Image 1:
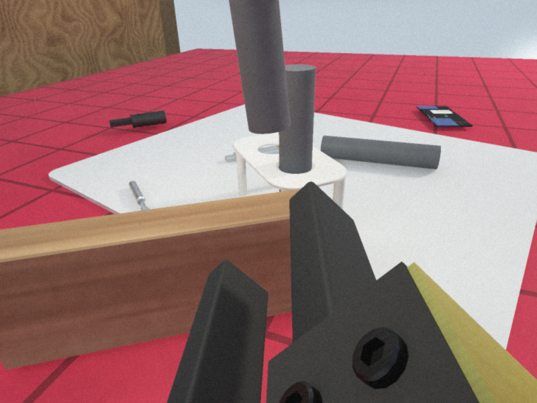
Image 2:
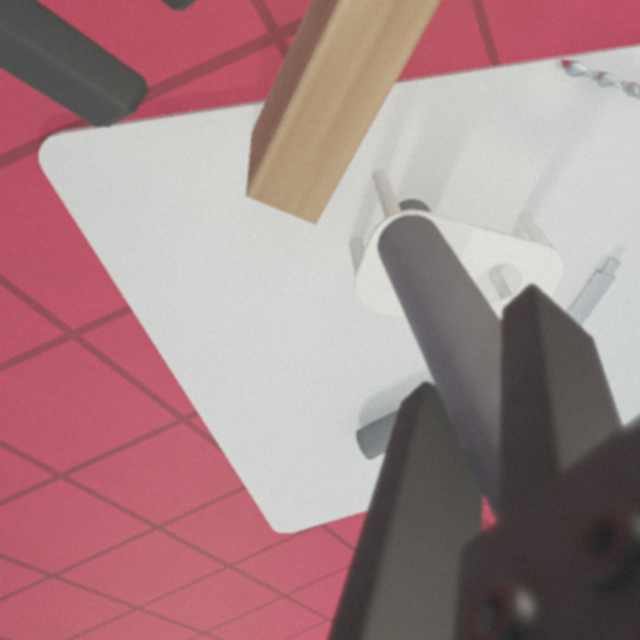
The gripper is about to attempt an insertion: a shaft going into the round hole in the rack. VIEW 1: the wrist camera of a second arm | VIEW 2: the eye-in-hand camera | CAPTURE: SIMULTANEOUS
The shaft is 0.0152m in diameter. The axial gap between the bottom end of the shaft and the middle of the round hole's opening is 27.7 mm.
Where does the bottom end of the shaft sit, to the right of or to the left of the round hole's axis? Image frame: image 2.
left
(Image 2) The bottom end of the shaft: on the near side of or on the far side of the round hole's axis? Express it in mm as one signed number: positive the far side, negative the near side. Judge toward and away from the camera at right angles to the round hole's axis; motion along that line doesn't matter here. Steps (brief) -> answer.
Image 2: leading end at (409, 244), round hole at (500, 284)
Image 1: leading end at (269, 126), round hole at (272, 147)
Let g be the gap along the axis, d the offset away from image 2's camera, and s the offset to the right in image 2
s ≈ -17.7 mm
In image 2 it looks -18.1 mm out along the axis: 0.66 g + 0.75 d + 0.06 s = -18.1
In image 1 it looks 7.4 mm out along the axis: 0.93 g + 0.34 d + 0.13 s = 7.4
Solving: g = 27.6 mm, d = -47.0 mm
=> -47.0
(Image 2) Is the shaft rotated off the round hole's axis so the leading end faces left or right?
left
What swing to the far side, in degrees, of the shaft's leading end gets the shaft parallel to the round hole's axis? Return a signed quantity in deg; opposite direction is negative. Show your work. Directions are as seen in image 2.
Leading end at (409, 244)
50 mm back along its center line: (489, 389)
If it were straight, that would be at (468, 409)
The difference has a component of 7.7 px to the near side
At about 3.95 px/mm, that's 7.7 / 3.95 = 1.9 mm
Its back end leans asin(1.9 / 50) = 2° that way, so its leading end points to the far side
=> -2
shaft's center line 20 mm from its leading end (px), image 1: (262, 68)
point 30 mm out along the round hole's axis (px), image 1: (271, 88)
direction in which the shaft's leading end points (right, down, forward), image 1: [0.12, 0.86, 0.49]
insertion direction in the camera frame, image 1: [0.02, 0.87, 0.49]
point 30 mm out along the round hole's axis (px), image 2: (533, 345)
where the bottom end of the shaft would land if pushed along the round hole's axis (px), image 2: (390, 189)
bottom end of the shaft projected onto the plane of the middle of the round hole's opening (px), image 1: (270, 194)
